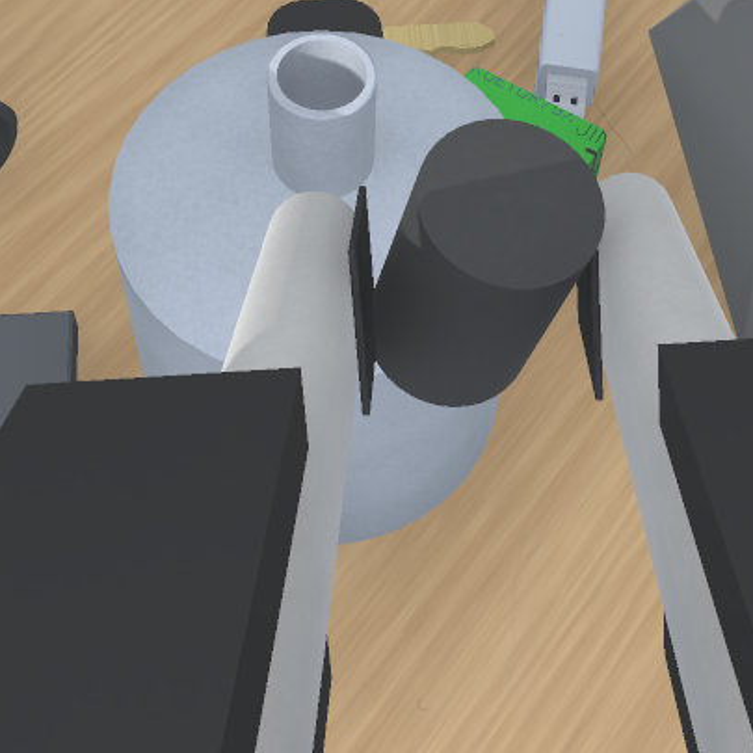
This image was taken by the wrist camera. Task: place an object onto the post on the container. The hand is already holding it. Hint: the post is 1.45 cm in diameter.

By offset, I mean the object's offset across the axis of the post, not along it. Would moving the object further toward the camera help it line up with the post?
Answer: No
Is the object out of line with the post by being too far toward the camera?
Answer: Yes
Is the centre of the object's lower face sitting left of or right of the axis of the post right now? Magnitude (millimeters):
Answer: Right, 17 mm
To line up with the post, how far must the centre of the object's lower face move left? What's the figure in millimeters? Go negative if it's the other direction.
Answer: 17
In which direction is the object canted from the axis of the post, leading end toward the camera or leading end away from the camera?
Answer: Away
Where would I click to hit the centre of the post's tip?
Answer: (322, 74)
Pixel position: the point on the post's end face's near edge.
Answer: (319, 118)
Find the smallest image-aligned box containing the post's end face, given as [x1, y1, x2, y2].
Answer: [267, 32, 376, 118]
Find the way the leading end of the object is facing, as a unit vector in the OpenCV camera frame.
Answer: [-0.25, 0.47, 0.84]
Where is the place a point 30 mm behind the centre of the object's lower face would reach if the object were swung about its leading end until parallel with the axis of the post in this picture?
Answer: (464, 187)
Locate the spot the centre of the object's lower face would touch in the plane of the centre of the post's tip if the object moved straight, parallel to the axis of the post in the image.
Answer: (446, 343)
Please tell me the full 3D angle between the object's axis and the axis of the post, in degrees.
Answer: 9.4 deg
